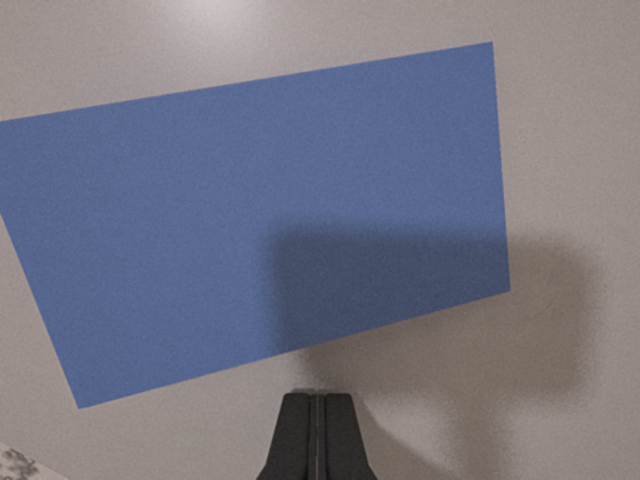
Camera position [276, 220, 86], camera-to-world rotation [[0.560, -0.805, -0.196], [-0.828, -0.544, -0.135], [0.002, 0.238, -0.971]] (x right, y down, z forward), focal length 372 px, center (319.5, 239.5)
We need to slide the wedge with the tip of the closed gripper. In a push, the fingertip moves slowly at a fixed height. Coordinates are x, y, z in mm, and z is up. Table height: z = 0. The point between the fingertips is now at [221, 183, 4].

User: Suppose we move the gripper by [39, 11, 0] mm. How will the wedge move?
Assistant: It slides, and turns counterclockwise by about 25° (seen from above).

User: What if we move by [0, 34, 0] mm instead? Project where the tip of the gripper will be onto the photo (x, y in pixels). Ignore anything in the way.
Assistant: [200, 348]
